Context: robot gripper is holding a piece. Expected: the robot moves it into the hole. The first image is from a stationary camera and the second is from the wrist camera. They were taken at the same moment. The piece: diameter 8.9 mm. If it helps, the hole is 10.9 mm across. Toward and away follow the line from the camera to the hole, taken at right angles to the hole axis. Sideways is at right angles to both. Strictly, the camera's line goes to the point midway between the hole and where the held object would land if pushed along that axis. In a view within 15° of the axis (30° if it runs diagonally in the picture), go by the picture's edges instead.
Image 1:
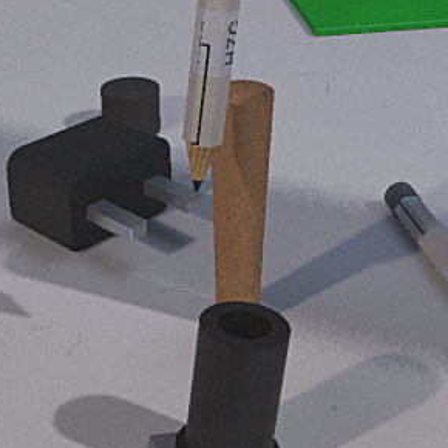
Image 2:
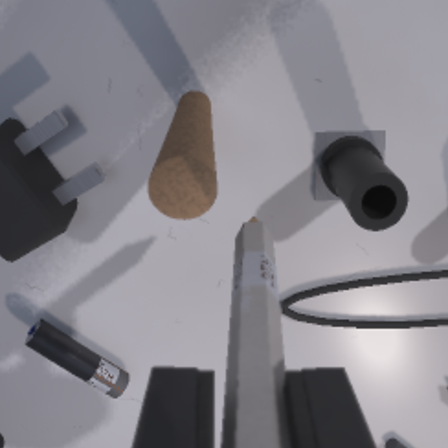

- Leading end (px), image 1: [196, 190]
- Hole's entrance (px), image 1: [244, 324]
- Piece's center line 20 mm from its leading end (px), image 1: [206, 105]
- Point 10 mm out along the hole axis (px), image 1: [250, 281]
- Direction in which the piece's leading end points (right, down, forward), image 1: [-0.07, 0.91, 0.41]
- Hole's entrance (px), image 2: [379, 202]
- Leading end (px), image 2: [253, 218]
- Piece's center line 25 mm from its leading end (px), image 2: [254, 262]
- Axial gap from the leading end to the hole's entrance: 11.9 mm
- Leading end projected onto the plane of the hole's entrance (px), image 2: [251, 201]
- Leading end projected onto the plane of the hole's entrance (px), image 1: [191, 238]
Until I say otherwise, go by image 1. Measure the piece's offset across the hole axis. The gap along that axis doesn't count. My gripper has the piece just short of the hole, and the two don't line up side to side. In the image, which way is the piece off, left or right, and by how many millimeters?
Left, 13.5 mm
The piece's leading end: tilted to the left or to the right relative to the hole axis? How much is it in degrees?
0°
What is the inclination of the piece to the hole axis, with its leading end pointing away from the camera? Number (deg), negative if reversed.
-3
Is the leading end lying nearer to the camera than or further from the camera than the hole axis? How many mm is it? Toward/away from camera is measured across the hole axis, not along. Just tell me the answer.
35.0 mm further
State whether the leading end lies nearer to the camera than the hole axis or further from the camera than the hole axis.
Further
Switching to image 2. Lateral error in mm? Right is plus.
-33.0 mm
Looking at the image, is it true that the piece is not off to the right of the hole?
Yes
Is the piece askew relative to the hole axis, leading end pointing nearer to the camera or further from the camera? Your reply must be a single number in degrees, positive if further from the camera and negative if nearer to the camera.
3
